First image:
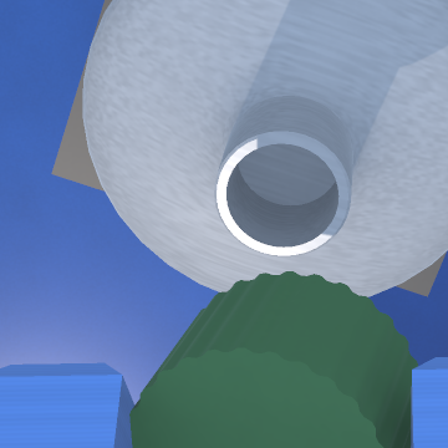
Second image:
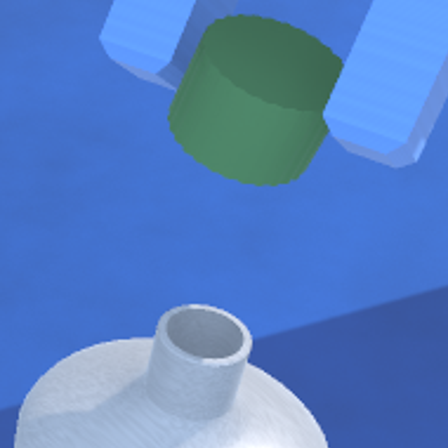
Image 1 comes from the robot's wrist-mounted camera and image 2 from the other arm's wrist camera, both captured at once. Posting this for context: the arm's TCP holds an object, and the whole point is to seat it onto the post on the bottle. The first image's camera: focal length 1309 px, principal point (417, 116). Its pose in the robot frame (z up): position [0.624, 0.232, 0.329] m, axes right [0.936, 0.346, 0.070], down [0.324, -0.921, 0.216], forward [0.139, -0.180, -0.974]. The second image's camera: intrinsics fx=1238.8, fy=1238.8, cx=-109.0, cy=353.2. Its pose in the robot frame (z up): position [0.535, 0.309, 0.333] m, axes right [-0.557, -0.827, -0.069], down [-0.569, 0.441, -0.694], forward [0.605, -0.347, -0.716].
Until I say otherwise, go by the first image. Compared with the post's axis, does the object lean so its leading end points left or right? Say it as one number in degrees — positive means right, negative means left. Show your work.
Leading end at (300, 384)
10 mm back along its center line: (269, 445)
If it were straight, that would be at (293, 447)
The difference has a component of 24.2 px left
At about 12.02 px/mm, that's 24.2 / 12.02 = 2.0 mm
Its rear end leans asin(2.0 / 10) = 12° that way, so its leading end points right
Answer: 12

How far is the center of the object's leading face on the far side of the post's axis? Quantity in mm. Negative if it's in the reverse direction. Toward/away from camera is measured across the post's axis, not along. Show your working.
The first image: leading end at (300, 384), post at (282, 196)
The second image: leading end at (238, 136), post at (204, 333)
Let g be the gap along the axis, d the offset away from the first image's camera, and s the offset to the right in the first image
s ≈ 4.6 mm
In the first image it looks 16.4 mm out along the axis: 0.4 g + 0.92 d - 0.04 s = 16.4
In the second image it looks 30.1 mm out along the axis: 0.78 g + 0.57 d + 0.26 s = 30.1
Solving: g = 35.0 mm, d = 2.8 mm
Answer: 2.8
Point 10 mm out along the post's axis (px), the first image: (275, 232)
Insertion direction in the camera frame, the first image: [-0.02, -0.33, 0.94]
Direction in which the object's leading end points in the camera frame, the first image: [0.18, -0.32, 0.93]
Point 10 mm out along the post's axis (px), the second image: (217, 286)
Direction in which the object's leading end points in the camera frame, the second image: [-0.20, 0.64, 0.74]
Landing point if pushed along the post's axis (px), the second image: (192, 312)
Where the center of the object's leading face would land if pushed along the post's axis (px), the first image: (318, 225)

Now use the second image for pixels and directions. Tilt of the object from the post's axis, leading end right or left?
Left

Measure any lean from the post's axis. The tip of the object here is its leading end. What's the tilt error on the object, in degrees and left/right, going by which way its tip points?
11° left

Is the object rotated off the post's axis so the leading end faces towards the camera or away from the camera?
Away

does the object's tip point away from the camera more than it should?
yes
